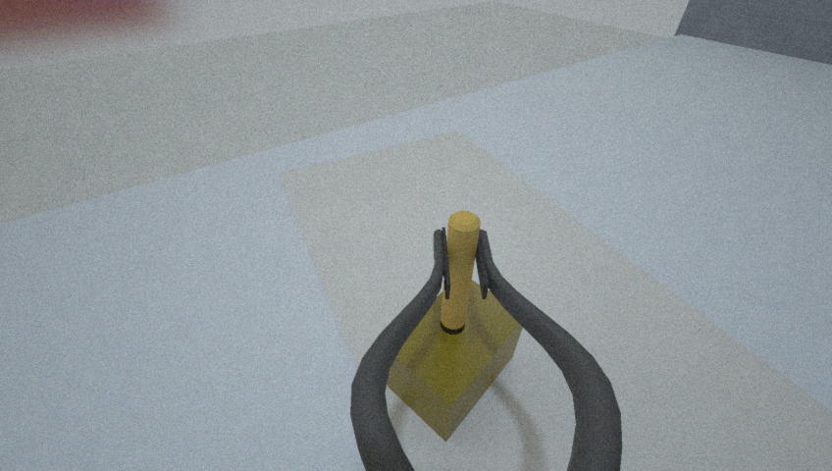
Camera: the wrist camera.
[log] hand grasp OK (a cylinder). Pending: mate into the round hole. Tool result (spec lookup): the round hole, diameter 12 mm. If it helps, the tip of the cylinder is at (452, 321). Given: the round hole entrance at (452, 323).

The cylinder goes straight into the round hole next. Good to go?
Yes. It's lined up and straight, so push it straight in.
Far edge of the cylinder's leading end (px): (453, 314)
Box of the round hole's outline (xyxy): [439, 313, 465, 334]
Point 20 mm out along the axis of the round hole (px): (455, 296)
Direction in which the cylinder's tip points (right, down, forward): [0.00, 0.74, 0.67]
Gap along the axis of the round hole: 2 mm
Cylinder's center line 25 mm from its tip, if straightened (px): (456, 286)
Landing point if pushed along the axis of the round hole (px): (452, 323)
